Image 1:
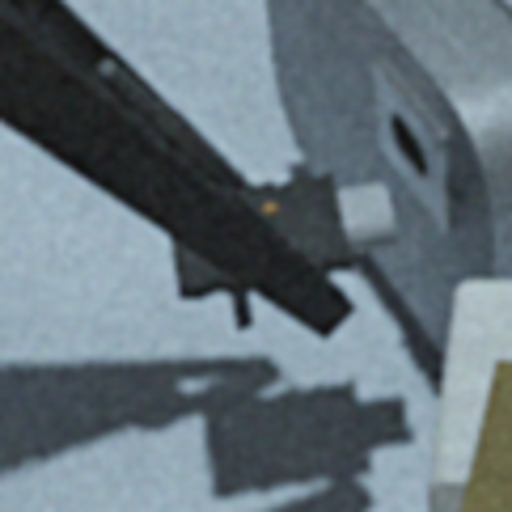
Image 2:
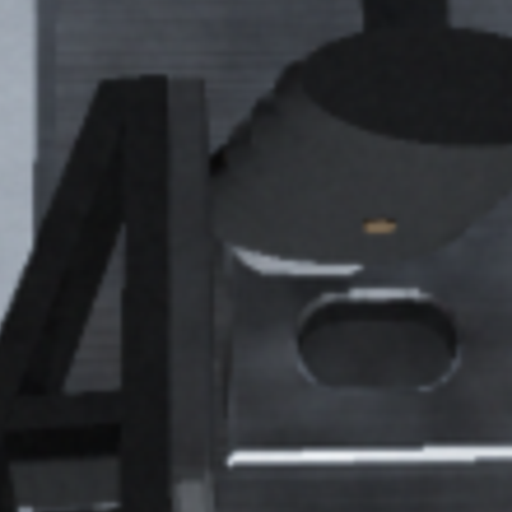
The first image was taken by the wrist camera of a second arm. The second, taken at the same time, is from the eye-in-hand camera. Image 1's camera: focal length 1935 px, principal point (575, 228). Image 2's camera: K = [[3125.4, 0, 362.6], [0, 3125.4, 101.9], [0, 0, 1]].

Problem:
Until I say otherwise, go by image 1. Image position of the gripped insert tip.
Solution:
(390, 213)
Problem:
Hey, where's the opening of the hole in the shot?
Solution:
(408, 144)
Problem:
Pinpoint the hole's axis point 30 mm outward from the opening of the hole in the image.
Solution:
(173, 223)
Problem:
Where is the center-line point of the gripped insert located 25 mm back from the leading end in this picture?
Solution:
(182, 248)
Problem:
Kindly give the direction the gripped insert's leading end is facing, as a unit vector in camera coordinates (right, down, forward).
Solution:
[0.97, -0.17, 0.16]
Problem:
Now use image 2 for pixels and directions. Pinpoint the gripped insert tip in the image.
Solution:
(299, 235)
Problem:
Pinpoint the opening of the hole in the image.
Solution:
(378, 342)
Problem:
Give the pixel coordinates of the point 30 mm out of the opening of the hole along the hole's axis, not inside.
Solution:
(403, 201)
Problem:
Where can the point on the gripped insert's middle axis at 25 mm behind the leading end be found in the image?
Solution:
(442, 93)
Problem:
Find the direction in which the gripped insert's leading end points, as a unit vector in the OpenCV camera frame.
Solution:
[-0.32, 0.34, 0.89]
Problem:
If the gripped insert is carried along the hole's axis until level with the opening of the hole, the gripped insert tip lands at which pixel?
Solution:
(298, 257)
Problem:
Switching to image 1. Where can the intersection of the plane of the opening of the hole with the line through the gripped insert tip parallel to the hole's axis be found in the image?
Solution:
(427, 200)
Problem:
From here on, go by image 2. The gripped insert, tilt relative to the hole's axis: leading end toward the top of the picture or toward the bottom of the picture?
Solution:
Down
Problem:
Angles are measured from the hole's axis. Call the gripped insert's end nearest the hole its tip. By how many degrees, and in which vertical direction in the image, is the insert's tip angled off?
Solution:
2° down
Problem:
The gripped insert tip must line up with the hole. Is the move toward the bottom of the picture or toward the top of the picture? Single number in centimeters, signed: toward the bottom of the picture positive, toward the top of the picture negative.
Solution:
0.5
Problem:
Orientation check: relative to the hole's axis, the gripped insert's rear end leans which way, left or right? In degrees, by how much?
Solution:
Right, 16°
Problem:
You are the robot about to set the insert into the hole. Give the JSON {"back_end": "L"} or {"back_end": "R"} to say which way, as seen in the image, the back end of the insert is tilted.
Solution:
{"back_end": "R"}
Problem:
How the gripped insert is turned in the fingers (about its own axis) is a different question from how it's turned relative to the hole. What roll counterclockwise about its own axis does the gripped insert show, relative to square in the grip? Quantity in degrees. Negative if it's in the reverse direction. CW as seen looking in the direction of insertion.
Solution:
0
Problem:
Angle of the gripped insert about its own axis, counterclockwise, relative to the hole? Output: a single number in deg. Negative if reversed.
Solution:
2
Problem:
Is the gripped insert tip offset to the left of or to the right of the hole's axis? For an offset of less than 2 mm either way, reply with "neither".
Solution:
Left
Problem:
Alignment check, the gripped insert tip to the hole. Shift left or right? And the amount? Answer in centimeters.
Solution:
Right, 0.5 cm
